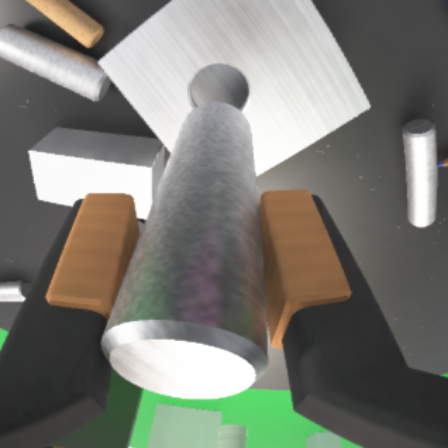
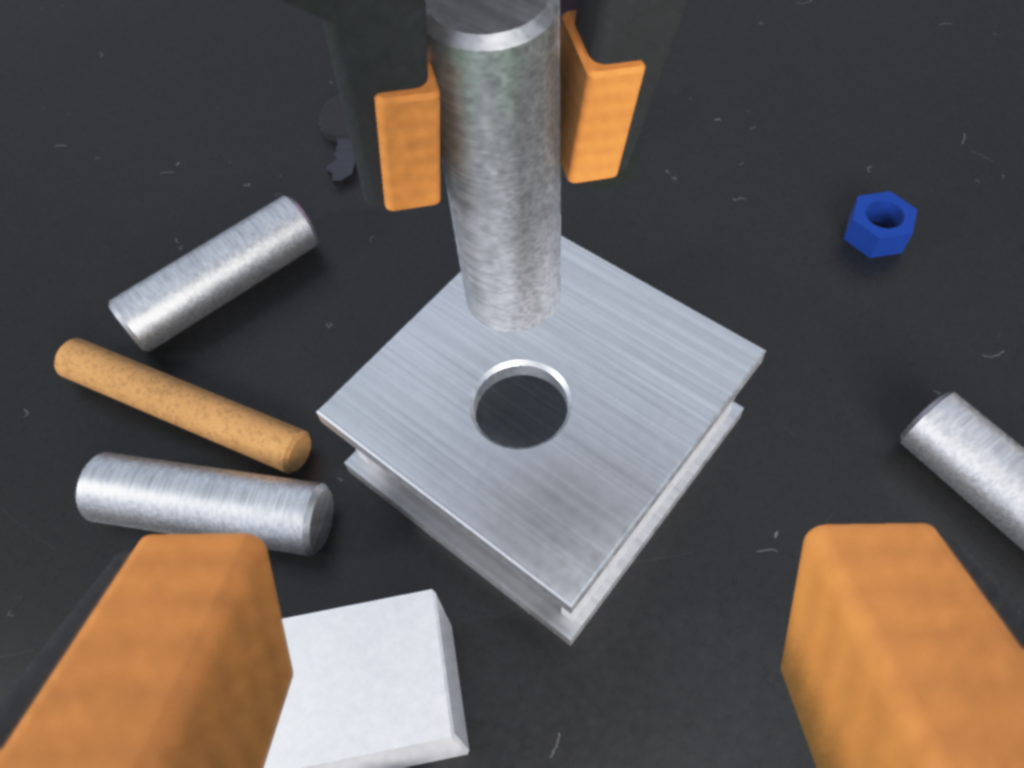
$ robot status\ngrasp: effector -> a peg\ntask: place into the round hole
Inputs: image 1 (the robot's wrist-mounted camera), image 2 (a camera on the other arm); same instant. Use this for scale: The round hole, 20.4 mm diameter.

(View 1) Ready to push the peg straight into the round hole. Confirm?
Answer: Yes. It's lined up and straight, so slide it straight in.
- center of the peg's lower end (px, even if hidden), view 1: (216, 133)
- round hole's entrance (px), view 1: (219, 93)
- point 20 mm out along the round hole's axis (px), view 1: (216, 113)
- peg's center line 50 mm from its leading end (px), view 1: (190, 316)
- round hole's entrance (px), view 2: (520, 403)
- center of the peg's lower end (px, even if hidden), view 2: (513, 297)
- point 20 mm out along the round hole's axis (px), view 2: (515, 352)
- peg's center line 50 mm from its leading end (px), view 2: (492, 51)
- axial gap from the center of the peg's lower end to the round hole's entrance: 36 mm
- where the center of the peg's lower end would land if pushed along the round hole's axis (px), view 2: (522, 398)
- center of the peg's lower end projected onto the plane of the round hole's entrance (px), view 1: (221, 90)
